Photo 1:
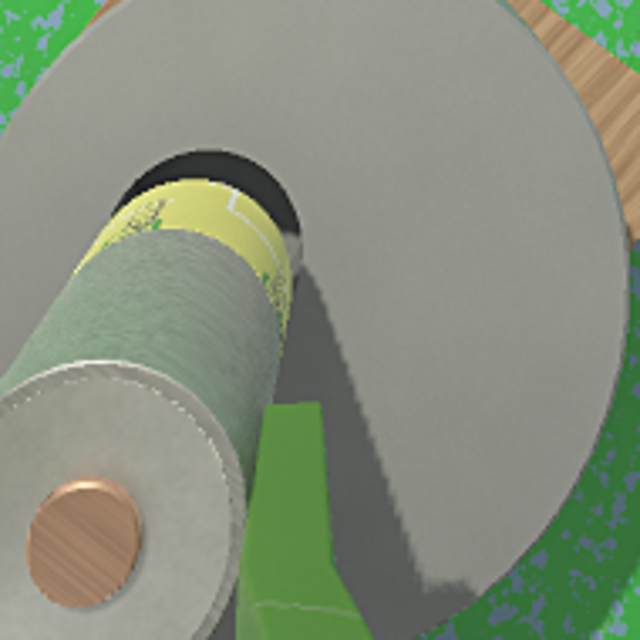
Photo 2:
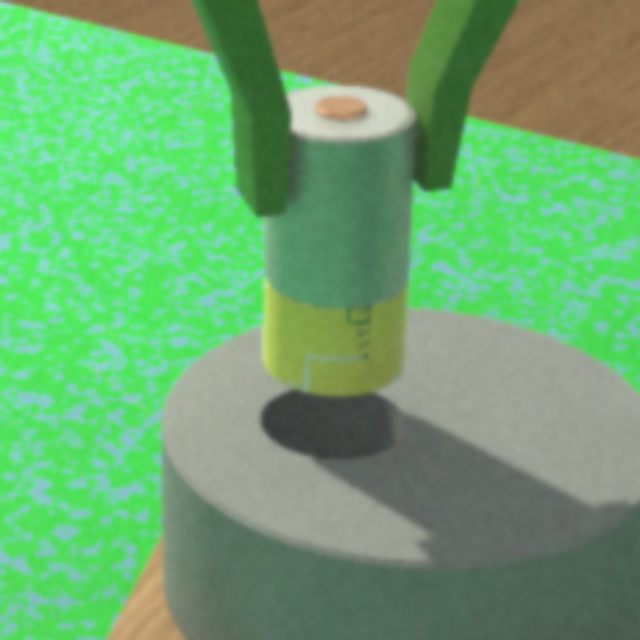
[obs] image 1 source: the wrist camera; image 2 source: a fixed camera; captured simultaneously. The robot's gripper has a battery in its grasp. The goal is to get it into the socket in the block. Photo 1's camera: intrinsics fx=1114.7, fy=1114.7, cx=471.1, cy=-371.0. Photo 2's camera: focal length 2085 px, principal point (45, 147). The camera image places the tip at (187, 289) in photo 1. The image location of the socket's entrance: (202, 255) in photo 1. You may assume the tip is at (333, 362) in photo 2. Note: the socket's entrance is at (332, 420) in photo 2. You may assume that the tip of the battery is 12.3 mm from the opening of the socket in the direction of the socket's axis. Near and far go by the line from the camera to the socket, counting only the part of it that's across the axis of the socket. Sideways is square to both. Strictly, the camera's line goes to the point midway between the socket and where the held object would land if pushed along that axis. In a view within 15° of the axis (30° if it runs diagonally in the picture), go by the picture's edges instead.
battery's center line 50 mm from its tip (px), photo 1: (86, 536)
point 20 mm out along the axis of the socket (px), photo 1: (176, 318)
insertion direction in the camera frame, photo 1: [-0.08, 0.18, 0.98]
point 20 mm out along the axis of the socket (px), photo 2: (335, 326)
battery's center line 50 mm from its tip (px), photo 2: (340, 111)
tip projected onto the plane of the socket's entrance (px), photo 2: (332, 419)
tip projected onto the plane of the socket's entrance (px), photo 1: (202, 253)
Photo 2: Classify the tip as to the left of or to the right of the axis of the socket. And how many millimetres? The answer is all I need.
left, 0.1 mm
